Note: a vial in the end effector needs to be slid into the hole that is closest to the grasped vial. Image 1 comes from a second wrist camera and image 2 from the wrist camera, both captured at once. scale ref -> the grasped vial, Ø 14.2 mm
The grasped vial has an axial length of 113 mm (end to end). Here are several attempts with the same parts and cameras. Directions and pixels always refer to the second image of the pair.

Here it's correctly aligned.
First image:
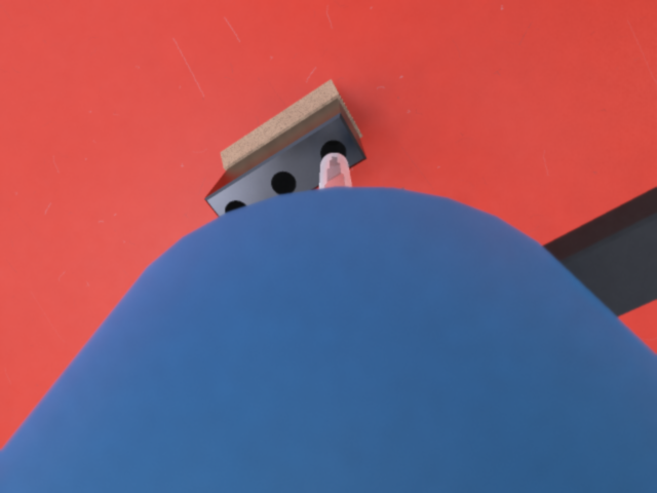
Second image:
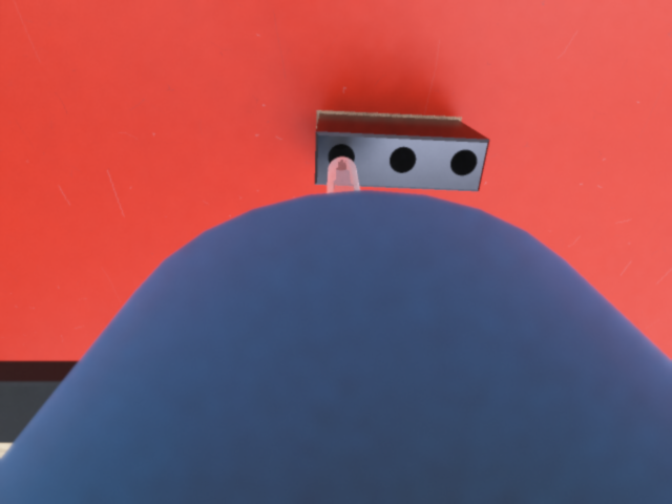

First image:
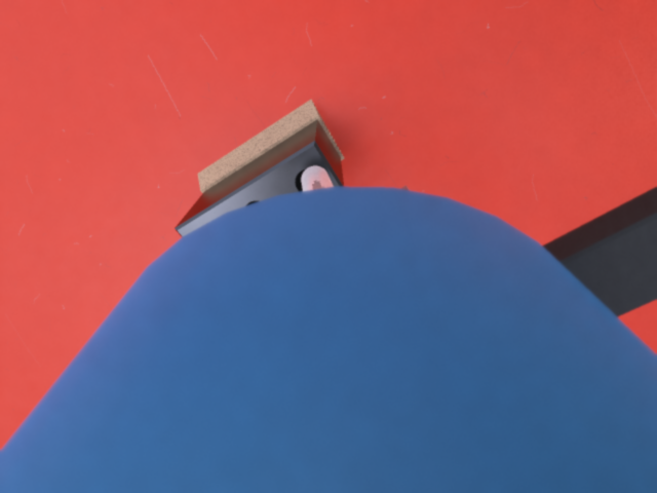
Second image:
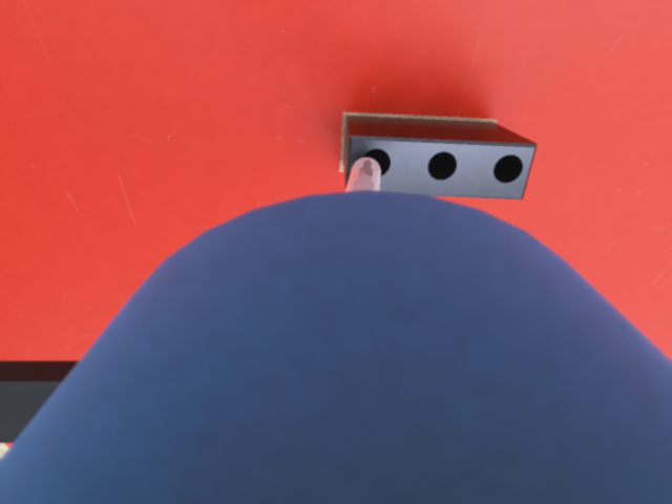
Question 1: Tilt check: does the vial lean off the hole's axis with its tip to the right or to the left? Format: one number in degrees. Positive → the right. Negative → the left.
+6

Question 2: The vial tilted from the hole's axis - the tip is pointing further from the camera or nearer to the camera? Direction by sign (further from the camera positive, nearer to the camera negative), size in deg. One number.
+2

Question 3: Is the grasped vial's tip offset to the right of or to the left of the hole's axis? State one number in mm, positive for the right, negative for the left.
-6
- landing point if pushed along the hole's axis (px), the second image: [365, 166]

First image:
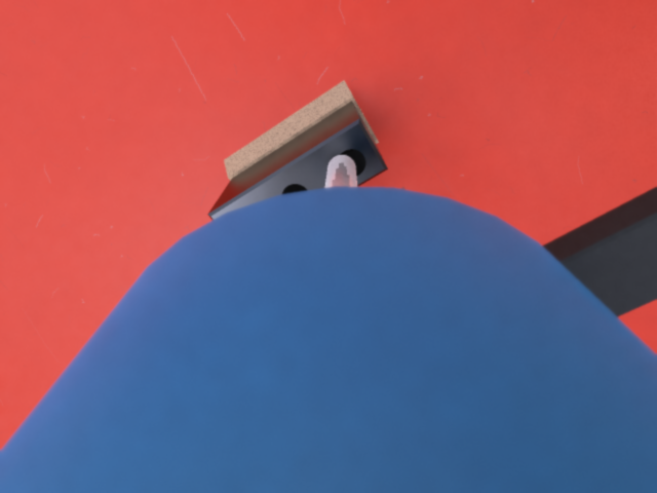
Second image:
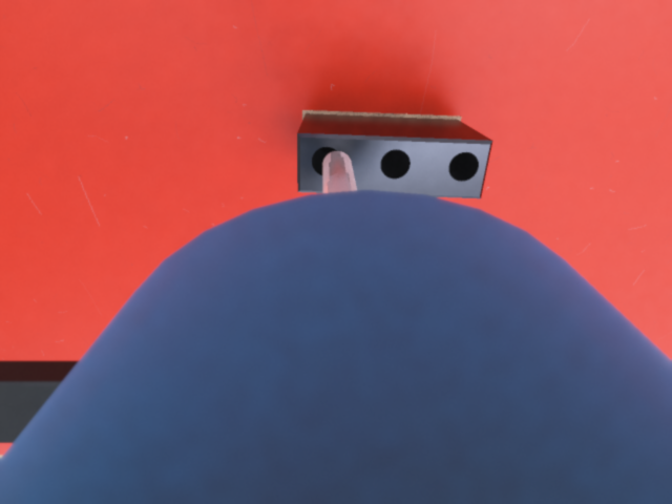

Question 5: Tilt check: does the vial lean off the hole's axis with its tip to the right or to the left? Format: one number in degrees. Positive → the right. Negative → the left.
-1

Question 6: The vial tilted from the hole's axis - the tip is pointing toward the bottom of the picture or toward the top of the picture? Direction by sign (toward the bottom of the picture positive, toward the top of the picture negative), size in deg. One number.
-2

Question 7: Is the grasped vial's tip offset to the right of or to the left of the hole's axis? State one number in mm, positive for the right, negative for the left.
+5
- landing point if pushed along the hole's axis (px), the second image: [337, 164]
